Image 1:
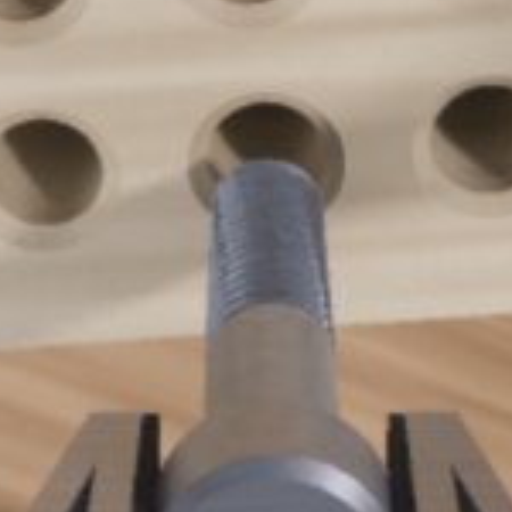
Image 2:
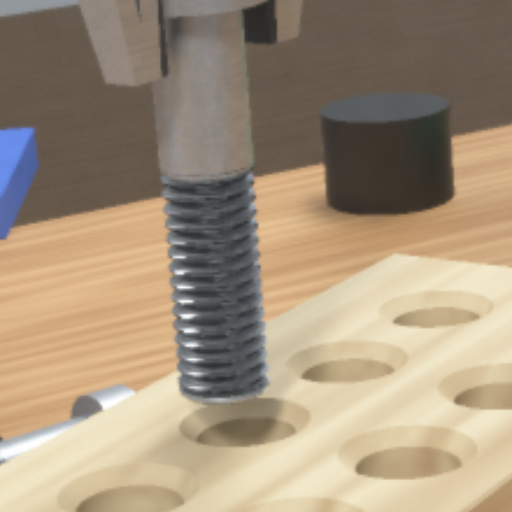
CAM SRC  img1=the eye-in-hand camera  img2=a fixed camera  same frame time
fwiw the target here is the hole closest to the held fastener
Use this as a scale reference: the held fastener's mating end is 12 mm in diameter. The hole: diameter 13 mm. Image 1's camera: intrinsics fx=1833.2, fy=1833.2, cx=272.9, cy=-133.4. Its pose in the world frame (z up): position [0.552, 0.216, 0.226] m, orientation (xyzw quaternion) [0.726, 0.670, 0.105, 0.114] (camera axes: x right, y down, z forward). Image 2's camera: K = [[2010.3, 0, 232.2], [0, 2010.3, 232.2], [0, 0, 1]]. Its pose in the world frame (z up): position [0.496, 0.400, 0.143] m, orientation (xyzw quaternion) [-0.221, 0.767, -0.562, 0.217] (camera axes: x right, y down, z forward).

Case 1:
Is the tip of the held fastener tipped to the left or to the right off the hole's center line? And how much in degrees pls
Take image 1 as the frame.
1° left
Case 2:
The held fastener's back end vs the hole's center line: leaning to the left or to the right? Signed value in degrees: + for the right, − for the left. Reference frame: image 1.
+1
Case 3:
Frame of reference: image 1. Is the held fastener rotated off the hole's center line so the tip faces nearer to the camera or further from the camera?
further
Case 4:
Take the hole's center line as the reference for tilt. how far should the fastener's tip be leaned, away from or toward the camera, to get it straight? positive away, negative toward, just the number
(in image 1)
-2°
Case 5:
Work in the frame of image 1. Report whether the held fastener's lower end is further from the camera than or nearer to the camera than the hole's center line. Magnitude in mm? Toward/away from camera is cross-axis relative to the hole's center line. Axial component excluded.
3.0 mm further
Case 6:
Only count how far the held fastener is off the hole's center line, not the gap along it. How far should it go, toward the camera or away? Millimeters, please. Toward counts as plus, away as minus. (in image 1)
+3.0 mm
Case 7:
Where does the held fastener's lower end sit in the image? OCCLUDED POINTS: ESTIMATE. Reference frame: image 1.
(266, 207)
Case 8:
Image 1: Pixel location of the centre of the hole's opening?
(266, 164)
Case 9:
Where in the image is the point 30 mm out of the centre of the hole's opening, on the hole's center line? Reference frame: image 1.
(264, 316)
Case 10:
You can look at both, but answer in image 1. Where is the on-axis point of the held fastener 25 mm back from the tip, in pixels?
(269, 332)
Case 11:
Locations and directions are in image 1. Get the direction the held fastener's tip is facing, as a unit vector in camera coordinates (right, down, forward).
[-0.01, -0.28, 0.96]
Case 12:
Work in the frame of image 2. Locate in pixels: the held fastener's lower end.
(224, 388)
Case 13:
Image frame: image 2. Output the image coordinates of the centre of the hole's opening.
(245, 421)
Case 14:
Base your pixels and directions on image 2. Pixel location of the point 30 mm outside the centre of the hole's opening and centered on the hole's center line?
(225, 196)
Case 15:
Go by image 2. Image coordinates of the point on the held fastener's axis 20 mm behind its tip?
(212, 241)
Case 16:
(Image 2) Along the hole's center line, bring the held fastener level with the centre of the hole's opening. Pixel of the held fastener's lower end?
(227, 417)
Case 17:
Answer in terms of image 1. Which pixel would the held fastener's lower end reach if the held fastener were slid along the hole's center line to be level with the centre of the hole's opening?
(267, 189)
